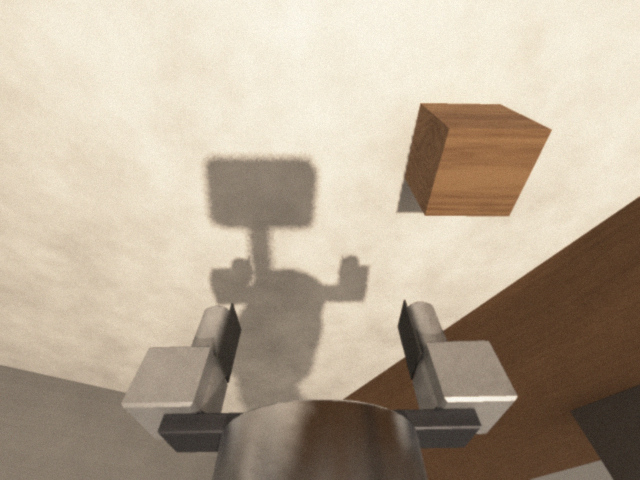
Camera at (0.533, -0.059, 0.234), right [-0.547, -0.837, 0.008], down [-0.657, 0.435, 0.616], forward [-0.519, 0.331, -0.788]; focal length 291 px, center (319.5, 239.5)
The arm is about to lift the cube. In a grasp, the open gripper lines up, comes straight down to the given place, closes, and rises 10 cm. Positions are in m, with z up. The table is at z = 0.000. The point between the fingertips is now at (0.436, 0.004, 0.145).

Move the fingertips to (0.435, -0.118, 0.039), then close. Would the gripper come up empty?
No

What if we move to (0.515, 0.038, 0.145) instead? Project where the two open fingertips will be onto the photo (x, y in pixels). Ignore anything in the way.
(30, 240) and (235, 235)

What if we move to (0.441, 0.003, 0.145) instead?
(231, 310) and (397, 307)

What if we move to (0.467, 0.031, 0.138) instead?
(155, 291) and (319, 287)

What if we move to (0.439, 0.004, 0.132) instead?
(239, 292) and (391, 289)

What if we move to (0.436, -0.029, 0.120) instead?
(295, 254) and (448, 250)

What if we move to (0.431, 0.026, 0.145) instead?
(213, 336) and (364, 333)

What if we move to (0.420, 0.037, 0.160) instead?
(206, 379) and (360, 376)
